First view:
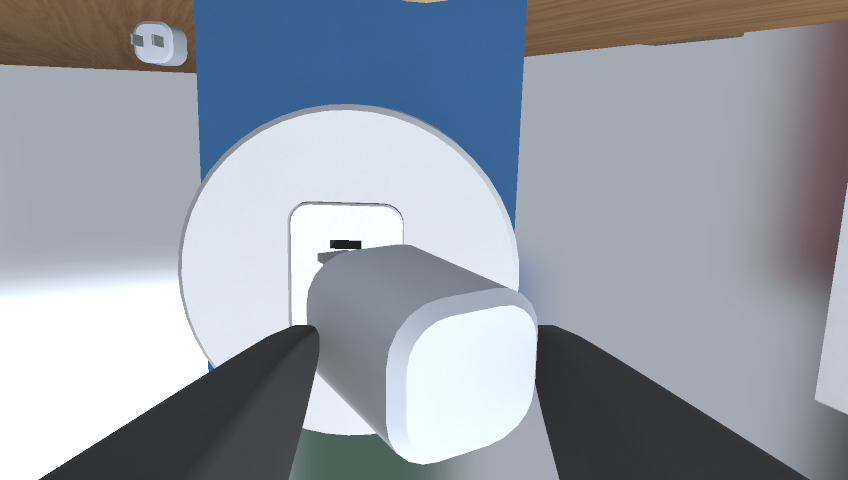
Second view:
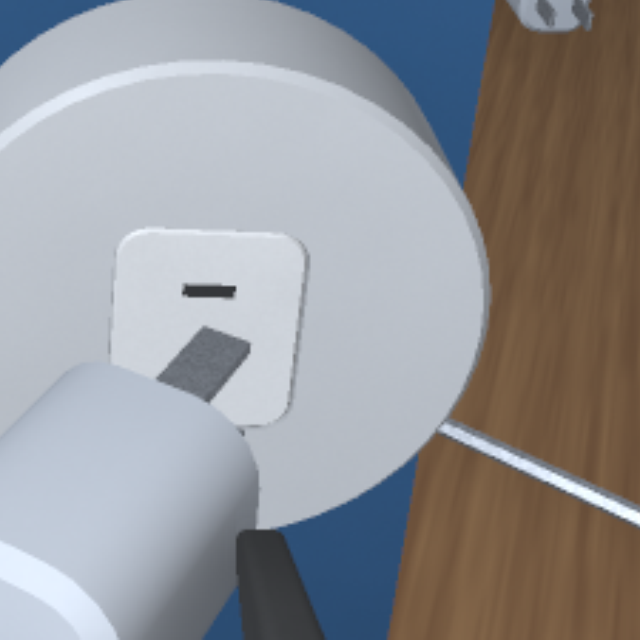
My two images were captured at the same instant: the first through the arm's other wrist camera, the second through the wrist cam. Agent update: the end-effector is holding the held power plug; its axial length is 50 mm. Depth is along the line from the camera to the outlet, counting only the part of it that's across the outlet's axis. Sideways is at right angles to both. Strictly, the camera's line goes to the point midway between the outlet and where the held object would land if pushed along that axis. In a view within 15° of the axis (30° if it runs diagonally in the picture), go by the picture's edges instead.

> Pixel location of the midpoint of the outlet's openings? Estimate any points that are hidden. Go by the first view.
(345, 273)
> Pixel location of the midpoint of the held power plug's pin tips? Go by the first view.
(332, 285)
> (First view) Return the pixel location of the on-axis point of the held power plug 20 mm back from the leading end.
(377, 315)
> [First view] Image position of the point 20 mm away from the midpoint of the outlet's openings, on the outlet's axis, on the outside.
(333, 299)
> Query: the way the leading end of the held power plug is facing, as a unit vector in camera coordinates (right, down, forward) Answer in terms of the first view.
[-0.51, -0.21, 0.83]
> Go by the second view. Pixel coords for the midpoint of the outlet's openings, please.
(205, 332)
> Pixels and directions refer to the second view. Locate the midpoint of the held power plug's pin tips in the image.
(224, 381)
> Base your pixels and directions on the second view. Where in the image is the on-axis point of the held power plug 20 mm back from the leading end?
(147, 476)
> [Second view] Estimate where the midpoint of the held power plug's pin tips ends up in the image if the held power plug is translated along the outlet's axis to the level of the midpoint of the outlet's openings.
(217, 332)
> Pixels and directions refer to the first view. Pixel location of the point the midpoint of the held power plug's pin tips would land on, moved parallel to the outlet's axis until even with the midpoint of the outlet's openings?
(338, 273)
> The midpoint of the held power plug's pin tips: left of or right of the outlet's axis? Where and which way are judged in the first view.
left
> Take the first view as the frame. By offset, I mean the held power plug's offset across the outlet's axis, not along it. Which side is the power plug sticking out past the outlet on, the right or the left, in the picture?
left
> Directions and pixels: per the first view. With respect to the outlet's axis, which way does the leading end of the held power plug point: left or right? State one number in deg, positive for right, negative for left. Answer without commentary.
-28
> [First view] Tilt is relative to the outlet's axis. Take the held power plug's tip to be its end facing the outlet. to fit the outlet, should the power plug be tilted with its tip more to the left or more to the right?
right
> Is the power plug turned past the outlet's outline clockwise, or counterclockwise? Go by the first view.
counterclockwise
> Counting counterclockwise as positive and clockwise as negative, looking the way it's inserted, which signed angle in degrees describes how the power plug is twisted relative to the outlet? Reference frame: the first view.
2°
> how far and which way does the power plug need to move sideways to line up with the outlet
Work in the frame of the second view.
1.6 mm left
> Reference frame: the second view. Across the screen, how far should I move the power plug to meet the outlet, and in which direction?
1.6 mm to the left
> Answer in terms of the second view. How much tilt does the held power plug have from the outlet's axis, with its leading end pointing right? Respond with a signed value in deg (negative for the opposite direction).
+30
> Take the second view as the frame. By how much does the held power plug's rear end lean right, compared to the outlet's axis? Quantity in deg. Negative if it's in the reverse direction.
-30
